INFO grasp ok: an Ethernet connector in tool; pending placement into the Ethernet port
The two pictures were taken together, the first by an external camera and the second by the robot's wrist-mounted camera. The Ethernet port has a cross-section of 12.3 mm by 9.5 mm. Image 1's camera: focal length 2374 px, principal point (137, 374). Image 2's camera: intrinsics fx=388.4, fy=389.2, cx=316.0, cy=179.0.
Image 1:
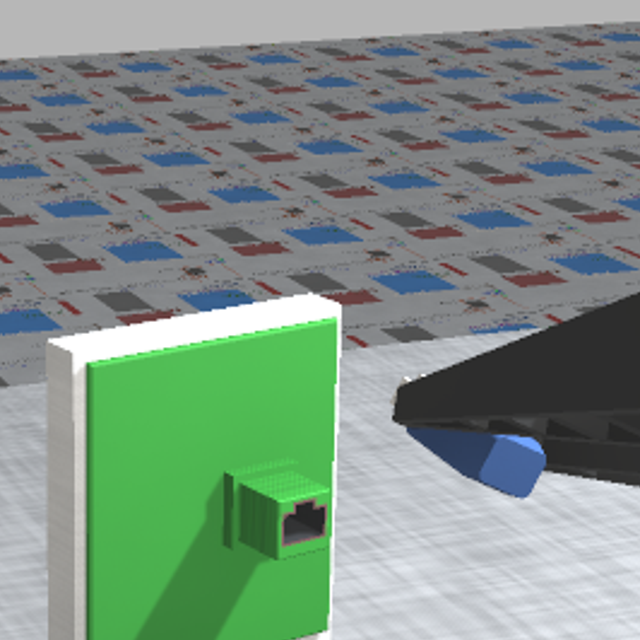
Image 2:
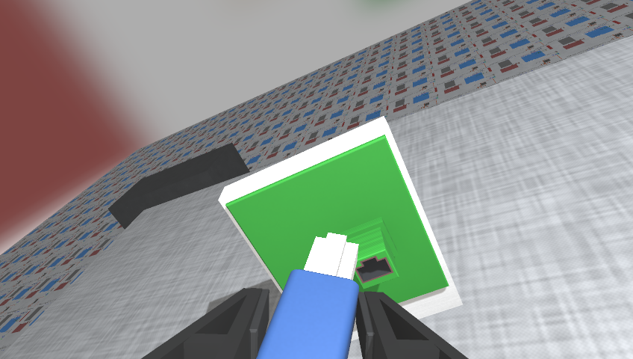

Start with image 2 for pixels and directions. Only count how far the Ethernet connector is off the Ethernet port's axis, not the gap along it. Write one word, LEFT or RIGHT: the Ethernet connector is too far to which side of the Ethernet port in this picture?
LEFT
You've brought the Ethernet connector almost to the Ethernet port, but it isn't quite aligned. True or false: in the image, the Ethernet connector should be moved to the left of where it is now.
False
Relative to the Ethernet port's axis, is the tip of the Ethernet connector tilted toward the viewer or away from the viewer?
toward
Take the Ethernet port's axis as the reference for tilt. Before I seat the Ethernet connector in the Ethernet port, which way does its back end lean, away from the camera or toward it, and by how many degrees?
Away from the camera, by 5 degrees.
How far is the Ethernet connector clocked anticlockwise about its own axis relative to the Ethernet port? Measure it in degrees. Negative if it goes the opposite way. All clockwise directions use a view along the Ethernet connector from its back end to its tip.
-27
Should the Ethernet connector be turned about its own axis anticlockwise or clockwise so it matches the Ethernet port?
anticlockwise
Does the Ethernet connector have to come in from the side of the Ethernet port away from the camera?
No
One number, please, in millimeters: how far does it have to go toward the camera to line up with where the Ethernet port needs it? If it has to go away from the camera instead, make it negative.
-40.9 mm
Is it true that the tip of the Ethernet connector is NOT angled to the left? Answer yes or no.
yes
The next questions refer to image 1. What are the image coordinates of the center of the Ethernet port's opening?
(304, 525)
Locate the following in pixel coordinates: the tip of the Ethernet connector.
(416, 398)
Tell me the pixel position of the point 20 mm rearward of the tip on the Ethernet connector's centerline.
(454, 426)
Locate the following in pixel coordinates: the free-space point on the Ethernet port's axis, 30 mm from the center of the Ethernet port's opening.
(382, 563)
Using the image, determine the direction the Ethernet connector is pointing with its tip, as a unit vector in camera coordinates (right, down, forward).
[-0.31, -0.29, 0.90]
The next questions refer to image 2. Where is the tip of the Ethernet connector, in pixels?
(336, 248)
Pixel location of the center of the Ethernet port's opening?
(374, 270)
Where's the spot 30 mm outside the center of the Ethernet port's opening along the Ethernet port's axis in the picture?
(384, 329)
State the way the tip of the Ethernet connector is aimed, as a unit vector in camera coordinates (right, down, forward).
[0.24, -0.54, 0.81]
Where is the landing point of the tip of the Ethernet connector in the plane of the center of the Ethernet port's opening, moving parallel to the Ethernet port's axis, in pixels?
(333, 184)
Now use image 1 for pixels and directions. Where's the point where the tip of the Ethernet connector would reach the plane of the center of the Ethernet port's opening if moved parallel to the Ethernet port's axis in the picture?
(313, 357)
